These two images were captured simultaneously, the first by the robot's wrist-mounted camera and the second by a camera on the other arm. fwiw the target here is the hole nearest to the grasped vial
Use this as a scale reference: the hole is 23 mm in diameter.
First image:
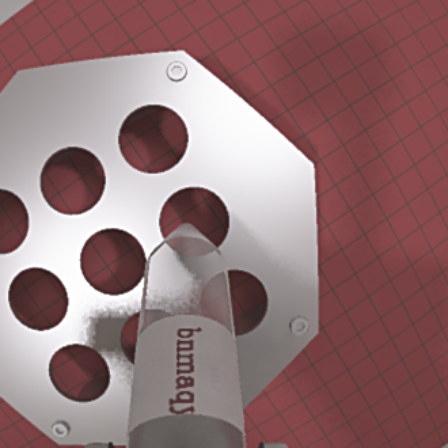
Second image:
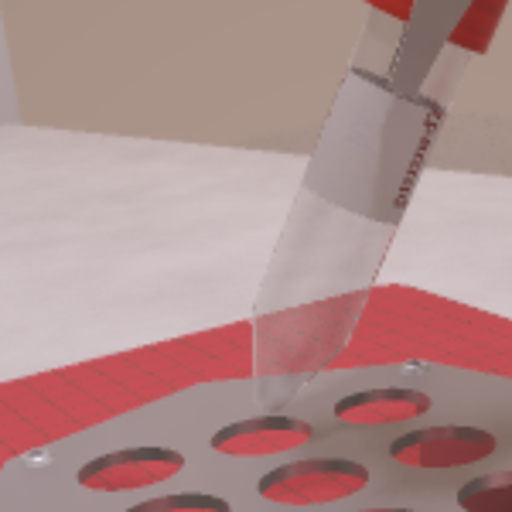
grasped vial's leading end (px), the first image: [186, 230]
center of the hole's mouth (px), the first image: [194, 221]
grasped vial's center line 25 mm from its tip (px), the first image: [186, 282]
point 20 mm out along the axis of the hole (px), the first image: [193, 226]
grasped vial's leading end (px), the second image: [266, 405]
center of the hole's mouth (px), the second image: [261, 435]
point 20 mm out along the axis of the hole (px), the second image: [250, 351]
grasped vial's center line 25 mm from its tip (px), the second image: [308, 303]
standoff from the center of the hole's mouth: 8.1 mm
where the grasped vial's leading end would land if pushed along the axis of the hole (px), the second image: [270, 439]
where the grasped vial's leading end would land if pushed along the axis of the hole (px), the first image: [186, 228]
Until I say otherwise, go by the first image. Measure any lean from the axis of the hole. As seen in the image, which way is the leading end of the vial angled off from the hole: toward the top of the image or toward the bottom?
top
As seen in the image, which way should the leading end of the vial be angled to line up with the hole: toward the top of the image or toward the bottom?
bottom
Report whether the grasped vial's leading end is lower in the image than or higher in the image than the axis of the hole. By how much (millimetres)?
2.2 mm lower
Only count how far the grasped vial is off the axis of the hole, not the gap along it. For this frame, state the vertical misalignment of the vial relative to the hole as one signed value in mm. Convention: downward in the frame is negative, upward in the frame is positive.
-2.2 mm
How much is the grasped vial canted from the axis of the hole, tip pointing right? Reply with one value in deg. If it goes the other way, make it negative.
-1
